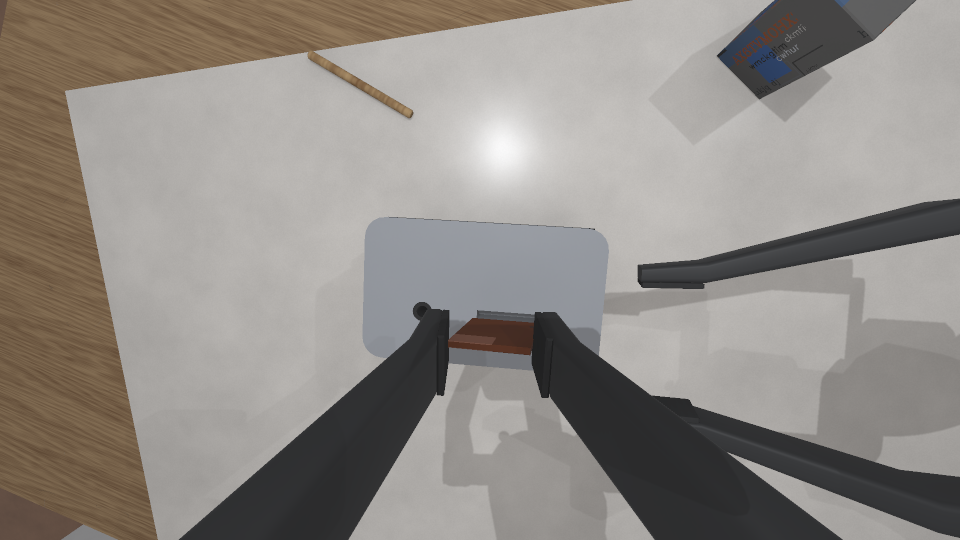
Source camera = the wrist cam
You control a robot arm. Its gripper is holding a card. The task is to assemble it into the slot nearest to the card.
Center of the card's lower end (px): (504, 323)
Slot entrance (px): (510, 318)
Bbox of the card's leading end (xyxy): [472, 317, 538, 328]
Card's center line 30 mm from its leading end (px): (489, 345)
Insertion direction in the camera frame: [0.09, -0.11, 0.99]
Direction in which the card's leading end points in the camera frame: [0.22, -0.09, 0.97]
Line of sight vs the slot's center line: 13.2°

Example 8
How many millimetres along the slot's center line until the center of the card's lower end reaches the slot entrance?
Unclear from nearly end-on: roughly 4 to 20 mm. A side view would settle it.
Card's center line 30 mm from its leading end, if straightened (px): (502, 348)
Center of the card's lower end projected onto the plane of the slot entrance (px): (505, 316)

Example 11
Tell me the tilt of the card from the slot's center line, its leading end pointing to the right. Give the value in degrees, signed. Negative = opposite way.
+7.5

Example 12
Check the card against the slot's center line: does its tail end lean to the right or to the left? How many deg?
Left, 7.5°

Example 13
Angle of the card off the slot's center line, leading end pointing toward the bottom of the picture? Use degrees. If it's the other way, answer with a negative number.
+1.1

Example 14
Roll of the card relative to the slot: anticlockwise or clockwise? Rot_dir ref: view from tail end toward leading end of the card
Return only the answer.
Anticlockwise

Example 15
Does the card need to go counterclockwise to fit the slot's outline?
No
